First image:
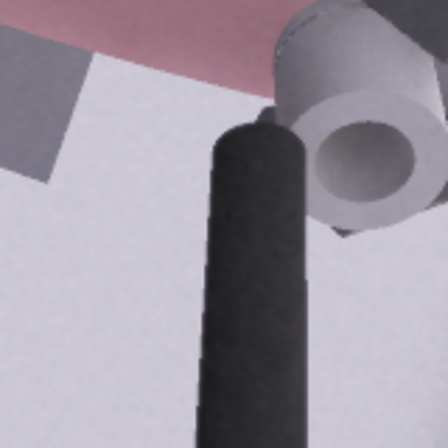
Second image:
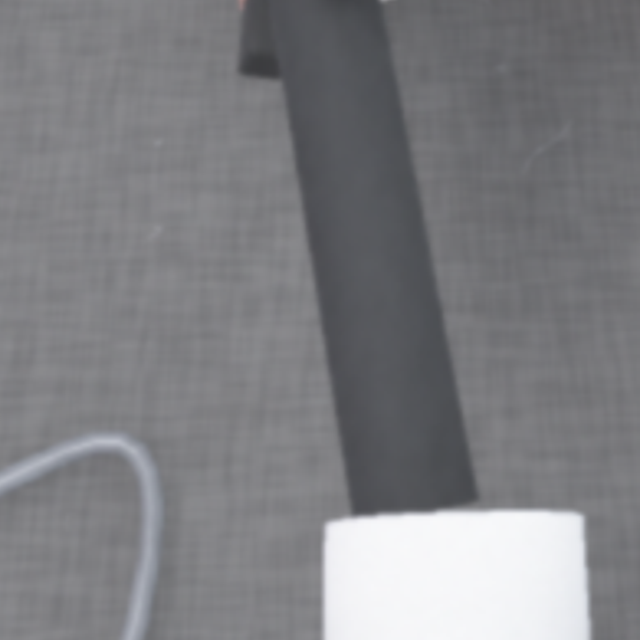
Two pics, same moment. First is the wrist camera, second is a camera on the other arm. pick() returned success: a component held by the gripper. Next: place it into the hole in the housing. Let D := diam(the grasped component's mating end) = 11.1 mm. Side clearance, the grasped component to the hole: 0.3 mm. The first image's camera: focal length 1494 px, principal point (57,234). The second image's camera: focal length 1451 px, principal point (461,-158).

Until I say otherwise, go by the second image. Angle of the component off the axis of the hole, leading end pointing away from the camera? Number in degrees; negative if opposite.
2

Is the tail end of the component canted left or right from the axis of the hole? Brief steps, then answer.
Leading end at (417,515)
30 mm back along its center line: (356,175)
If it were straight, that would be at (411,171)
The difference has a component of 55.1 px left
At about 10.47 px/mm, that's 55.1 / 10.47 = 5.3 mm
Its tail end leans asin(5.3 / 30) = 10° that way, so its leading end points right
Answer: left

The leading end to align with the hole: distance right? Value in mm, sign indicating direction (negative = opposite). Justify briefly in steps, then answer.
Leading end at (417,515), hole at (454,521)
Gap along the axis ≈ 1.1 mm
Pushed straight in, it lands at (417,529)
Its miss has a component of 36.8 px left
Scale that way ≈ 12.15 px/mm
Offset = 36.8 / 12.15 = 3.0 mm
Answer: 3.0

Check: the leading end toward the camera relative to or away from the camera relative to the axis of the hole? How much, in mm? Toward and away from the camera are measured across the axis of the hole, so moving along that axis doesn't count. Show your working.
The second image: leading end at (417,515), hole at (454,521)
The first image: leading end at (259,156), hole at (364,162)
Let g be the gap along the axis, d the offset away from the second image's camera, and s the offset to the right in the second image
s ≈ -3.0 mm
In the second image it looks 0.6 mm out along the axis: 1.0 g - 0.05 d = 0.6
In the first image it looks -11.9 mm across the axis (right is positive): -0.85 d + 0.53 s = -11.9
Solving: g = 1.2 mm, d = 12.1 mm
Answer: 12.1 mm away
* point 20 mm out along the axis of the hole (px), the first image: (378,269)
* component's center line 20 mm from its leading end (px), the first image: (255,286)
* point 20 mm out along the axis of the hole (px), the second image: (447,262)
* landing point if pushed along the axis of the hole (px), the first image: (259,150)
